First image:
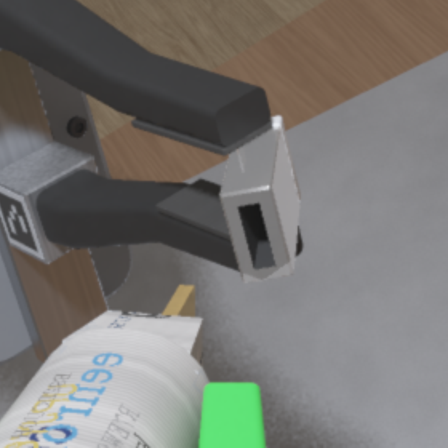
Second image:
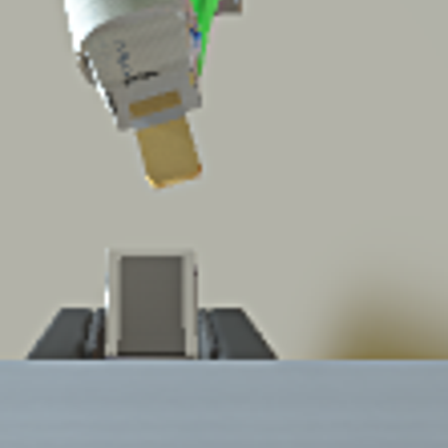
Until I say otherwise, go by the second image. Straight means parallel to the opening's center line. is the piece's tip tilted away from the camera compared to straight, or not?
yes
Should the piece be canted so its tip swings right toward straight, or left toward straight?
Left
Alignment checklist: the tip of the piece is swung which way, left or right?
right
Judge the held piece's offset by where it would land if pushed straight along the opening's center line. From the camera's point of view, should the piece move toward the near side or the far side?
Toward the far side.
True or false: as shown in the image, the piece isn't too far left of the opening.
True
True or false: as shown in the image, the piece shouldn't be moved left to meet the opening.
False
